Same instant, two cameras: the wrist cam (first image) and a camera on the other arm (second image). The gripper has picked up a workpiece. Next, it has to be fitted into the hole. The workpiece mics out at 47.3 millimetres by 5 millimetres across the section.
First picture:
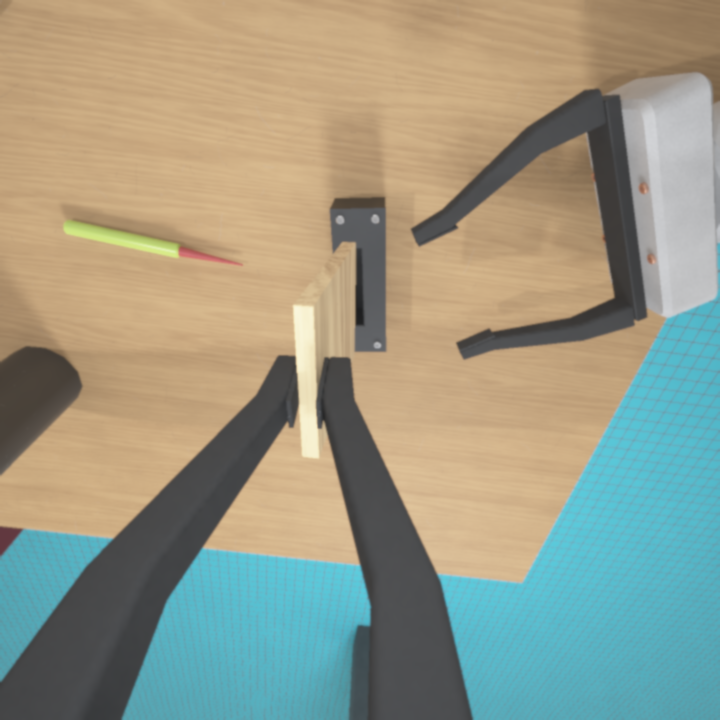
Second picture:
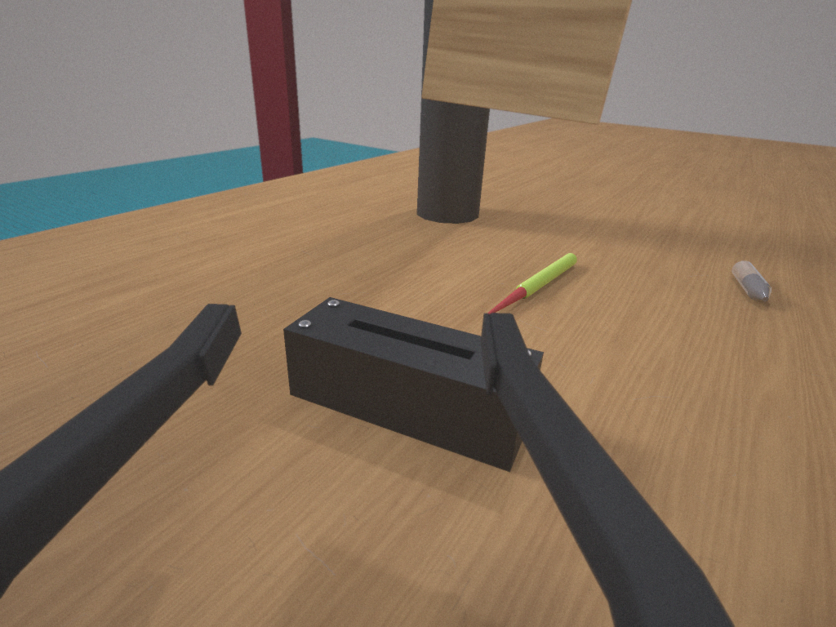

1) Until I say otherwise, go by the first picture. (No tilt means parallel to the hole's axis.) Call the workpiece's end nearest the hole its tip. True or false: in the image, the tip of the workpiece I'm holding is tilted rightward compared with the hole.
True

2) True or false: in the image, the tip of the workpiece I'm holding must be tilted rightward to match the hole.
False

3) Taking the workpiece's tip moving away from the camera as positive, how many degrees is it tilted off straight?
2°

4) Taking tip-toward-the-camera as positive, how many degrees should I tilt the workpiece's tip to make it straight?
2 degrees

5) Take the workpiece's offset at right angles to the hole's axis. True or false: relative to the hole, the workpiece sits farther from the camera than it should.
False

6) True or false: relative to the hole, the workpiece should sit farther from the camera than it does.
True

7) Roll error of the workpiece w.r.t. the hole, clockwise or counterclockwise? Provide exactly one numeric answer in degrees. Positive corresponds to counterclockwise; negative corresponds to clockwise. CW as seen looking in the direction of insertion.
-3

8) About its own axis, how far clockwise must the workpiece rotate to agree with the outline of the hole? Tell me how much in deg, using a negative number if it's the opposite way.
-3

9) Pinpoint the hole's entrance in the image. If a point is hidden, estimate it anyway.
[358, 289]

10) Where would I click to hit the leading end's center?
[348, 301]

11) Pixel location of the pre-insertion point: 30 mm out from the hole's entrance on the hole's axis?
[355, 311]

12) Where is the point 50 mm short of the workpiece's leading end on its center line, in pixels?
[320, 360]

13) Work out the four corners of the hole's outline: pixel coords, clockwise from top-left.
[351, 248], [361, 248], [364, 325], [355, 326]

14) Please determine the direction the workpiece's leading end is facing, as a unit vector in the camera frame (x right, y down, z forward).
[0.13, -0.47, 0.87]

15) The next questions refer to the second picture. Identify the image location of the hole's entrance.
[409, 337]

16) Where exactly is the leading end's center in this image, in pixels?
[505, 110]

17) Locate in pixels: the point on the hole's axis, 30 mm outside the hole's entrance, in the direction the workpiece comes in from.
[411, 259]

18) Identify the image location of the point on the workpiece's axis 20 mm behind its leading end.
[522, 23]

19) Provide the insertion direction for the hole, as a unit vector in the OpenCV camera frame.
[-0.04, 0.88, 0.47]

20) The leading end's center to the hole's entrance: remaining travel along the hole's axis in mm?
77 mm

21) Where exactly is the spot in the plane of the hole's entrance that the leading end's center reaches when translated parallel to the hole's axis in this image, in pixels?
[476, 358]

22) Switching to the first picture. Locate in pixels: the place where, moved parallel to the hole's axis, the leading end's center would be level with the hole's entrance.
[358, 245]

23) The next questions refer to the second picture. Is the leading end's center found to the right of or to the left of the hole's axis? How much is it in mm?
Right, 24 mm

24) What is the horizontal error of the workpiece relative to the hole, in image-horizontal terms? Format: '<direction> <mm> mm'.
right 24 mm
